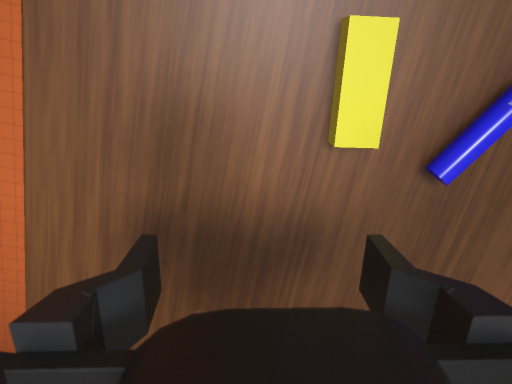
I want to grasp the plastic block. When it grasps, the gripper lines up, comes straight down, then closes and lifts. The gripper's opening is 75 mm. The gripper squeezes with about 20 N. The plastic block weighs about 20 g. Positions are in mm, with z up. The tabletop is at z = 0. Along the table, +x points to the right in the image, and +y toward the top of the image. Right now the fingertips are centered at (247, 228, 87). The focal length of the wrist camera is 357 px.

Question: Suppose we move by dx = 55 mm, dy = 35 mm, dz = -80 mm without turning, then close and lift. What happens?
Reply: It's held firmly, and lifts cleanly.

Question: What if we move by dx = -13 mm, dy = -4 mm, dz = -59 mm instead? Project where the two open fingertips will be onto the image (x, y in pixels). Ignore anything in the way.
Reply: (157, 210) and (300, 210)

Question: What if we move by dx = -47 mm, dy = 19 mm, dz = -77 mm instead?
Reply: (96, 158) and (235, 160)

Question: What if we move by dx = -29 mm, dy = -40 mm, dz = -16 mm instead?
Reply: (107, 324) and (277, 321)

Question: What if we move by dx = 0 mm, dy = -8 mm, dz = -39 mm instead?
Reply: (177, 232) and (334, 232)
